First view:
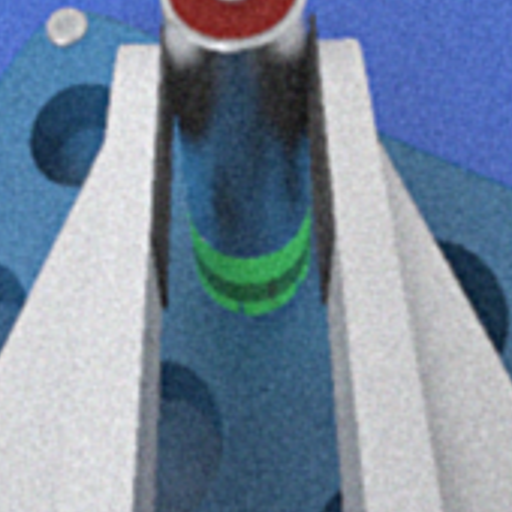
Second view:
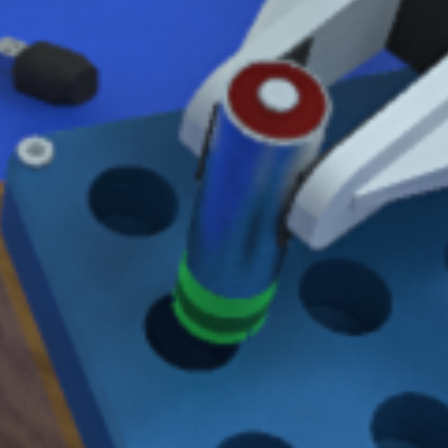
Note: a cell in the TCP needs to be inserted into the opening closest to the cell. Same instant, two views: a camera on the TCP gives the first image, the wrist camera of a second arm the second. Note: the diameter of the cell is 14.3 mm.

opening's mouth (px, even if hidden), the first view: (251, 213)
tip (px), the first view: (252, 251)
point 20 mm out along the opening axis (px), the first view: (251, 134)
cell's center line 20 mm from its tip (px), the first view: (245, 160)
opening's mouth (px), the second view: (192, 330)
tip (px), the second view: (219, 303)
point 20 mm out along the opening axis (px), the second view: (216, 249)
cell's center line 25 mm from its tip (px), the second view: (246, 209)
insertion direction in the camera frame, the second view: [-0.12, 0.68, 0.72]
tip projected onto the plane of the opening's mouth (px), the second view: (217, 311)
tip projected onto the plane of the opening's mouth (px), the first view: (252, 259)

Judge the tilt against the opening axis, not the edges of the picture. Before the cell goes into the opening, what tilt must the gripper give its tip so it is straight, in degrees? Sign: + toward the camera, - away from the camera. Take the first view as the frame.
-4°

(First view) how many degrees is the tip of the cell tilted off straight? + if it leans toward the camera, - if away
+4°

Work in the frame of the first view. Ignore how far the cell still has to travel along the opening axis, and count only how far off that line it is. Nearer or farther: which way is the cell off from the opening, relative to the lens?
Nearer

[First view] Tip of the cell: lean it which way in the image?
Left

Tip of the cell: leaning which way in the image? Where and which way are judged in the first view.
Right

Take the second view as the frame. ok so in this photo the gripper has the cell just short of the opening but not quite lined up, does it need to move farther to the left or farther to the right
farther to the left

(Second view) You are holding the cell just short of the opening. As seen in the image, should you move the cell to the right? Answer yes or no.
No
